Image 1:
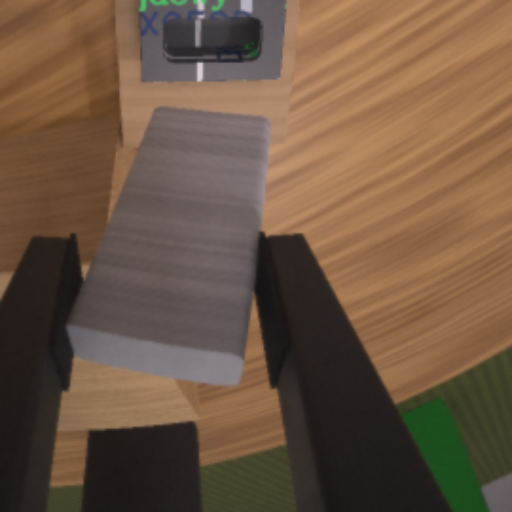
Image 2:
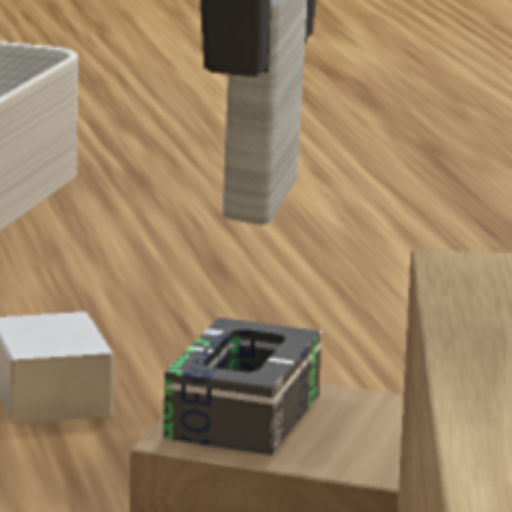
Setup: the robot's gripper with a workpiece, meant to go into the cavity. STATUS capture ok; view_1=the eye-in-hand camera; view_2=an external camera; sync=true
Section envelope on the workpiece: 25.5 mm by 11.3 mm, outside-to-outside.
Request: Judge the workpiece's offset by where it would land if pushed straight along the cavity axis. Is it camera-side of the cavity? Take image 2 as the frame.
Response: Yes.
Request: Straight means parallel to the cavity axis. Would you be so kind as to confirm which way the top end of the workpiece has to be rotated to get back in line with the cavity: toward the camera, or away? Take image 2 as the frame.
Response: Away
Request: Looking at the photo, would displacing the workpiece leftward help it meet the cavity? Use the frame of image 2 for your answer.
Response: Yes
